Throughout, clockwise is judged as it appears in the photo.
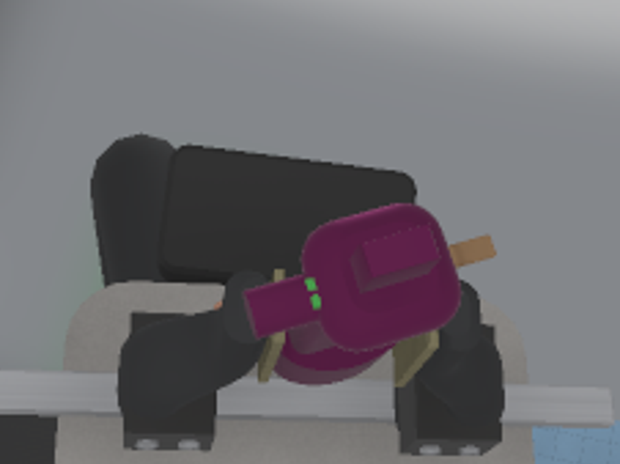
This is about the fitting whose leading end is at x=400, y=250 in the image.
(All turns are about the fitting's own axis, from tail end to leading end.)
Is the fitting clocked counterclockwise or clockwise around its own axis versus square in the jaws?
counterclockwise
